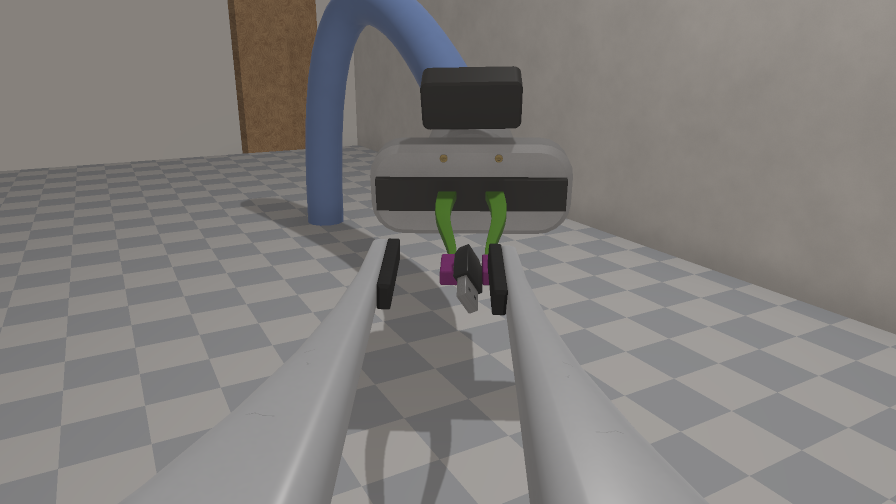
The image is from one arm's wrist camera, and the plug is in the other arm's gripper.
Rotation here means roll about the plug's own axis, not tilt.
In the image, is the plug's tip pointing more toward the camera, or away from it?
toward
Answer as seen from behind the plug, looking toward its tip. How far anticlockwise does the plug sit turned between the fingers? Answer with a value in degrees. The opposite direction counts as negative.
-27
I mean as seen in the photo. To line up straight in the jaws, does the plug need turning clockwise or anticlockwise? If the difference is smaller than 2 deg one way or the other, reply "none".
clockwise
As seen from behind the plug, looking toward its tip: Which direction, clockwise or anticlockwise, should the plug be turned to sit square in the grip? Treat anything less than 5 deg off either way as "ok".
anticlockwise
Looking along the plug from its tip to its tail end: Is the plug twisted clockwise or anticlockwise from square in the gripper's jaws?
anticlockwise
